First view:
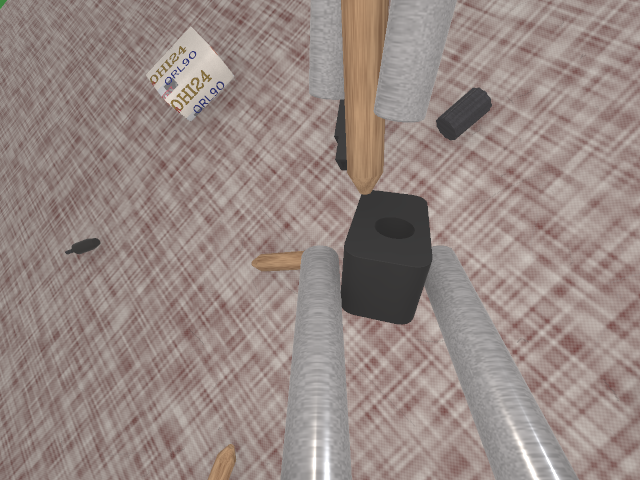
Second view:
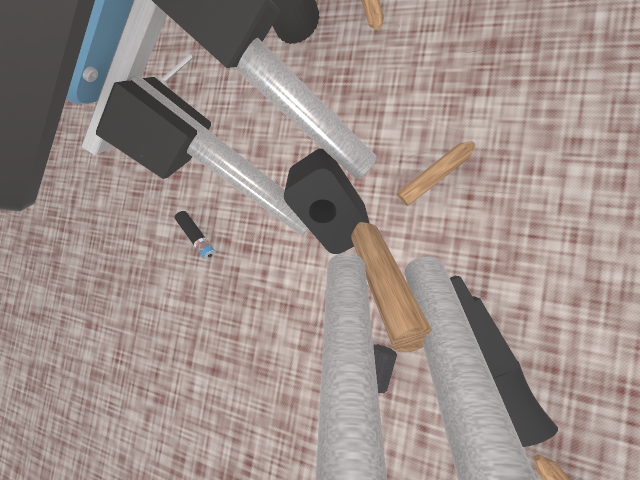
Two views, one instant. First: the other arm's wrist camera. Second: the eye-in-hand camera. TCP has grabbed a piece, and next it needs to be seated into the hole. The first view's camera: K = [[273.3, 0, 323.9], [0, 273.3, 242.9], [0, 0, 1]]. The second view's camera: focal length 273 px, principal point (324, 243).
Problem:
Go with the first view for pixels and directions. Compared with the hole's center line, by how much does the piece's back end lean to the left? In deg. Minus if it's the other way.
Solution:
+7
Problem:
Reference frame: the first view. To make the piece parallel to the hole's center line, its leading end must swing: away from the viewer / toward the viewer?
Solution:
away
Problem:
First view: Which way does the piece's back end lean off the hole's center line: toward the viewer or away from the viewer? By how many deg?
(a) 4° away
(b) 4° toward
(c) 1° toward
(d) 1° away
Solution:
a
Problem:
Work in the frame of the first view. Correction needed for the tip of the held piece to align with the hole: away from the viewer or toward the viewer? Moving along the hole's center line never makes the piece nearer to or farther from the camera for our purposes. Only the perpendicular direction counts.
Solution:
toward
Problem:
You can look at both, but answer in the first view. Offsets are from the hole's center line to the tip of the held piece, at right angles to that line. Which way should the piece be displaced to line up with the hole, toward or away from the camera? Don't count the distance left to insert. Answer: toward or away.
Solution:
toward
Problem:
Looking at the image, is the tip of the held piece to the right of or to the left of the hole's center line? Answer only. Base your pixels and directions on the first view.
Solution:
left
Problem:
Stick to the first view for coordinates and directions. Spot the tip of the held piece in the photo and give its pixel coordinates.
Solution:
(365, 192)
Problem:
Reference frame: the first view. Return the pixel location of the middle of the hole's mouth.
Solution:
(394, 227)
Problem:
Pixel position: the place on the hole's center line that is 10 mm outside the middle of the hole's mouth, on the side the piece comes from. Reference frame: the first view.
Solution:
(400, 196)
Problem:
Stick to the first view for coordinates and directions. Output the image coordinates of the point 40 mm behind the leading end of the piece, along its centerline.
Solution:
(364, 44)
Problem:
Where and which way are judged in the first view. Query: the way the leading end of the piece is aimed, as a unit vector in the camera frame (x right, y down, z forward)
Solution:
[0.08, 0.86, 0.50]
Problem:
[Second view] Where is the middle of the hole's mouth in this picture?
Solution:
(322, 211)
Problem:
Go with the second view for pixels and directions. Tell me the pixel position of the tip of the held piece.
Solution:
(360, 225)
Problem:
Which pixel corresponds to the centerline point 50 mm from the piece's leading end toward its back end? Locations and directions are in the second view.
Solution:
(406, 325)
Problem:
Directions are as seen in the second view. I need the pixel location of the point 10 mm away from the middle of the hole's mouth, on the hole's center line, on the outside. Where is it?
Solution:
(322, 225)
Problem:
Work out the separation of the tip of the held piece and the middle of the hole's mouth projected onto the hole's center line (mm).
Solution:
3.9 mm
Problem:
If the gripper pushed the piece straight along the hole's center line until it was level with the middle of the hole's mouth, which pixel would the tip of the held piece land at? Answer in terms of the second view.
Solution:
(359, 220)
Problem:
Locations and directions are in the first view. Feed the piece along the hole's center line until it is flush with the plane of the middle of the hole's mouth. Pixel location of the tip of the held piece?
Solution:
(364, 203)
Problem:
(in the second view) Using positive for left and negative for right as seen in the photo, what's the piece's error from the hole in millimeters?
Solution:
-15.3 mm
